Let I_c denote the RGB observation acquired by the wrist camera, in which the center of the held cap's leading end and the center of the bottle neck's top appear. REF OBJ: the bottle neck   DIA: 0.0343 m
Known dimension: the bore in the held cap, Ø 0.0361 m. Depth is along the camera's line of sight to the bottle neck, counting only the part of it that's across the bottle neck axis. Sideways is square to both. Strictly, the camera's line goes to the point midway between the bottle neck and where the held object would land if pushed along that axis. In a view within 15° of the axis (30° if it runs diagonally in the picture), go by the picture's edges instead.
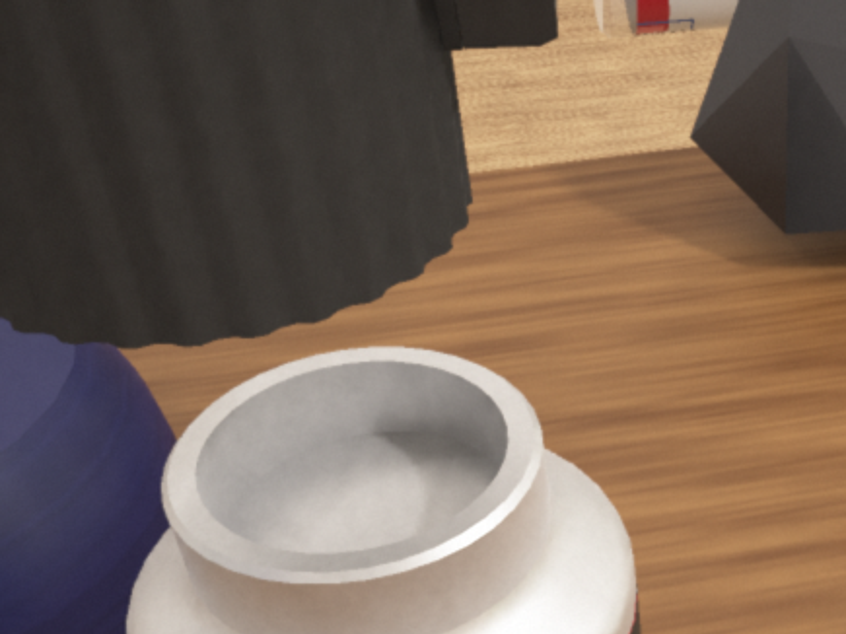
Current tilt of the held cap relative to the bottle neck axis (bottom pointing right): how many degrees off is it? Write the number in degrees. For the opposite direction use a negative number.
-1

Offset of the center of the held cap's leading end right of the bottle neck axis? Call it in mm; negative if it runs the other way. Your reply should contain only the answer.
-6

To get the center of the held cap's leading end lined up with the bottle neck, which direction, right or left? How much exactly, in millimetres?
Right, 6 mm

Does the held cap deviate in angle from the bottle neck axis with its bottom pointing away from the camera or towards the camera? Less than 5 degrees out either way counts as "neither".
neither

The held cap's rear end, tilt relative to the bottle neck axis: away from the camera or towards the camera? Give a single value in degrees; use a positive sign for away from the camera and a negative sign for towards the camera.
3
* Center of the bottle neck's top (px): (354,449)
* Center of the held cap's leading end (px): (221,219)
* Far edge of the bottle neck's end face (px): (326,353)
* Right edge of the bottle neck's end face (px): (528,411)
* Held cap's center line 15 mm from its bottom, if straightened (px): (169,36)
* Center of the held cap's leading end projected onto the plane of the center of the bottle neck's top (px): (287,453)
